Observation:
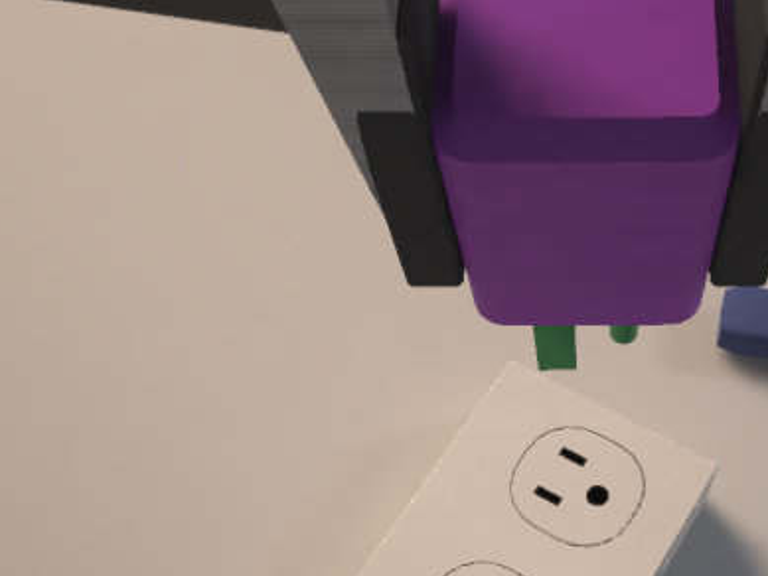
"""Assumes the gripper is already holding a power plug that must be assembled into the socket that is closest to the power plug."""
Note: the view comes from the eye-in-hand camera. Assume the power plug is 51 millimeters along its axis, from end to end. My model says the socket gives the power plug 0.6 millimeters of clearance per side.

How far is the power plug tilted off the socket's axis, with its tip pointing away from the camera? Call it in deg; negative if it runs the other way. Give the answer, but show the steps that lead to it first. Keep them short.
If it were straight, the power plug would be seen about 36° from end-on
It's seen about 34° from end-on
Its tail end leans 36 - 34 = 2° towards the camera, so its tip points away from the camera
So: 2
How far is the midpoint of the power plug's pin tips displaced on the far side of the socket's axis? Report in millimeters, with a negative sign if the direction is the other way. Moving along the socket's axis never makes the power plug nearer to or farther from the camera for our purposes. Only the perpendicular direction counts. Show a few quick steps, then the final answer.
Tip at (588, 333), socket at (577, 485)
Gap along the axis ≈ 66.0 mm
Pushed straight in, it lands at (588, 495)
Its miss has a component of 10.3 px towards the camera
Scale that way ≈ 3.57 px/mm
Offset = 10.3 / 3.57 = 2.9 mm
So: -2.9
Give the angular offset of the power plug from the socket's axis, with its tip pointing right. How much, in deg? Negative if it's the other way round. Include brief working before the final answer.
Tip at (588, 333)
50 mm back along its center line: (585, 42)
If it were straight, that would be at (588, 26)
The difference has a component of 3.2 px left
At about 9.85 px/mm, that's 3.2 / 9.85 = 0.3 mm
Its tail end leans asin(0.3 / 50) = 0° that way
So: 0
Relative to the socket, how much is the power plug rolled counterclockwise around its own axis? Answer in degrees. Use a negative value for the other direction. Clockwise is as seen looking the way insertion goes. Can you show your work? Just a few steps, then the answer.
Across its tip, its midline runs from (539, 333) to (637, 333)
Matched to the socket, that would run from (546, 312) to (631, 355)
So it's rolled about 30° counterclockwise
So: 30
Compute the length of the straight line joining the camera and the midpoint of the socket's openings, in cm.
18.7 cm
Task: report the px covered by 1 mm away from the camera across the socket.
3.6
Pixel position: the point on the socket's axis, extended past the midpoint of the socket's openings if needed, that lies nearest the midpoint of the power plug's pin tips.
(572, 319)
